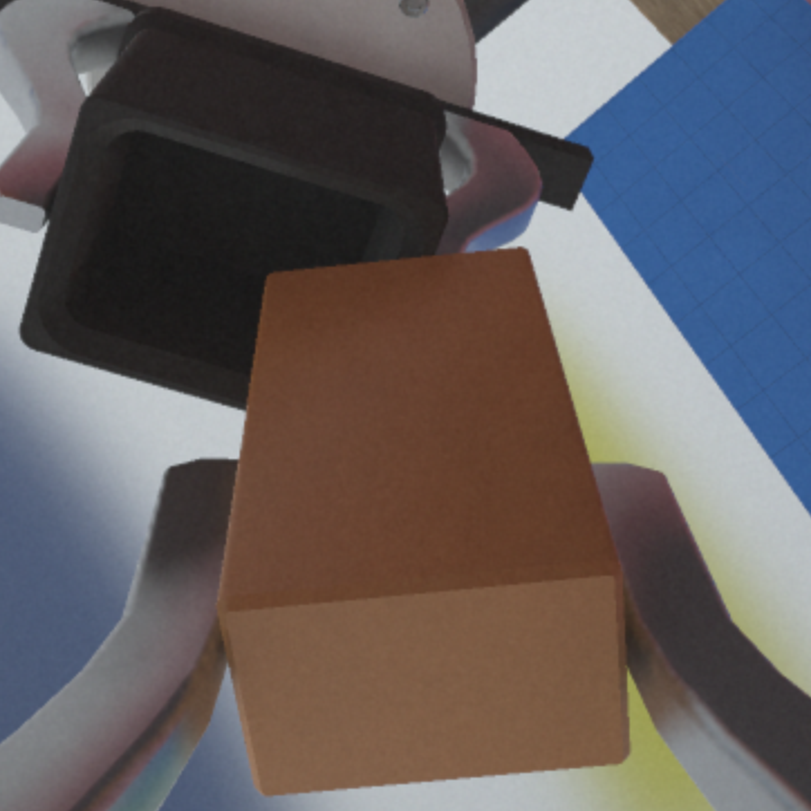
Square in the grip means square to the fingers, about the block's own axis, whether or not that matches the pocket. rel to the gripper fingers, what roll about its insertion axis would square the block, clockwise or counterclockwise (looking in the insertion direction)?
clockwise
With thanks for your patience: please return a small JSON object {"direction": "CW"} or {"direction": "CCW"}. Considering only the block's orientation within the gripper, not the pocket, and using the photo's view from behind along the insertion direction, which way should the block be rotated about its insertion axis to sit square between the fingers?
{"direction": "CW"}
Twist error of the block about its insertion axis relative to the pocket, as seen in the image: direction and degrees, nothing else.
counterclockwise 25°
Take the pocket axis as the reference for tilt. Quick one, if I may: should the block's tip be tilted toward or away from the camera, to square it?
Away
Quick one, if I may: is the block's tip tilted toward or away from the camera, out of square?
Toward
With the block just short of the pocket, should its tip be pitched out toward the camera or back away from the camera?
Back away from the camera
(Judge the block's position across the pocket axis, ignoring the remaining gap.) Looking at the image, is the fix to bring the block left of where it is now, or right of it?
The fix is to bring it left.
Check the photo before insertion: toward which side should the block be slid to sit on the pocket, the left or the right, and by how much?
The left, 18.3 mm
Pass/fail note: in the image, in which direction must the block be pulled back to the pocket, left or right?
Left
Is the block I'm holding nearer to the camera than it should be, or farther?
It's farther than it should be.
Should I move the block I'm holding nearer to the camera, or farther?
I should move it nearer.
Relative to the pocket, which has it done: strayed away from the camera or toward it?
away
